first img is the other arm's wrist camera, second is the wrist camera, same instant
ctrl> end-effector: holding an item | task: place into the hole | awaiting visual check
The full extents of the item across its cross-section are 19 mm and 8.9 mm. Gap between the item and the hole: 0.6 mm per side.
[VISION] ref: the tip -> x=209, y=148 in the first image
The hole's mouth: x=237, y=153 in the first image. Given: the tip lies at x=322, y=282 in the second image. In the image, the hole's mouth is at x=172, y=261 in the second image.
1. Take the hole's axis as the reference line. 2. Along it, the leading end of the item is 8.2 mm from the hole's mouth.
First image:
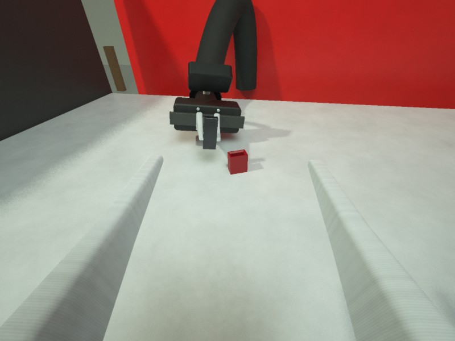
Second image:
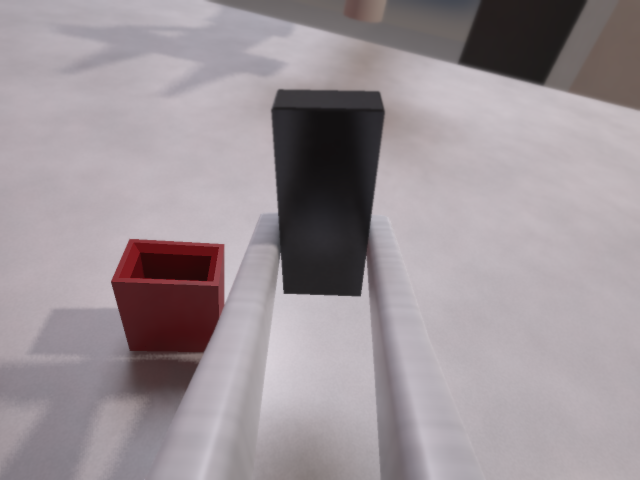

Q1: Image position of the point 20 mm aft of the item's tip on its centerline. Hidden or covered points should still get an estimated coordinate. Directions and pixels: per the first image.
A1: x=209, y=135
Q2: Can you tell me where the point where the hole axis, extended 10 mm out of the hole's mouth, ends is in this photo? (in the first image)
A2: x=237, y=147
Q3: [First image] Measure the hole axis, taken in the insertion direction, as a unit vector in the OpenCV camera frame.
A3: [0.03, 0.81, 0.59]
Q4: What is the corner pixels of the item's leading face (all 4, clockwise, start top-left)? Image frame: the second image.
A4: x=286, y=268, x=359, y=271, x=360, y=297, x=283, y=294
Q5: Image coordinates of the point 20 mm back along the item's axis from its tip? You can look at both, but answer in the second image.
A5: x=324, y=221
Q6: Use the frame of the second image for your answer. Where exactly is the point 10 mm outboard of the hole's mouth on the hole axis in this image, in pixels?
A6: x=168, y=233
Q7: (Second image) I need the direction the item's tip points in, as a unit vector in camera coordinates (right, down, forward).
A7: [0.00, 0.76, 0.65]
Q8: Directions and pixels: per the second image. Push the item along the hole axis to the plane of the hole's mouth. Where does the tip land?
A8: x=317, y=303
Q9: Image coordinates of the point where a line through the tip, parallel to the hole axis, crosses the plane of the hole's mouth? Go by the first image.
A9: x=209, y=152
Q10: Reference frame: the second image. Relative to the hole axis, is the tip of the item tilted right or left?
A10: right
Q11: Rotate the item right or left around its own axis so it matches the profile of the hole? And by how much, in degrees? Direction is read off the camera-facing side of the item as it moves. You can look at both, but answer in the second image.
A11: 7° right
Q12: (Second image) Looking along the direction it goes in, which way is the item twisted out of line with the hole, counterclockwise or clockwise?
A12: It's twisted 7° clockwise out of line.
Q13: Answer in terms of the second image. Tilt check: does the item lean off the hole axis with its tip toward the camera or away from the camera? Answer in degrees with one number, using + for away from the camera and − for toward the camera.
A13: 0
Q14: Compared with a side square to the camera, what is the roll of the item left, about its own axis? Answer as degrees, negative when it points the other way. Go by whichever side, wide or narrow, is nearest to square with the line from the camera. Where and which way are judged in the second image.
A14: 0
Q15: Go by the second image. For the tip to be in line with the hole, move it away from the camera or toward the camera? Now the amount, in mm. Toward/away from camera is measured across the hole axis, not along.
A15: 14.5 mm away
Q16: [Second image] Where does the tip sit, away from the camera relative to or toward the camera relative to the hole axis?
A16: toward
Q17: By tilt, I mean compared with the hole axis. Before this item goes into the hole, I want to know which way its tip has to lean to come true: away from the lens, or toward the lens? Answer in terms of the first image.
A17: Away from the lens
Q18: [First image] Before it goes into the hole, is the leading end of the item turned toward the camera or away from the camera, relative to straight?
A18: toward
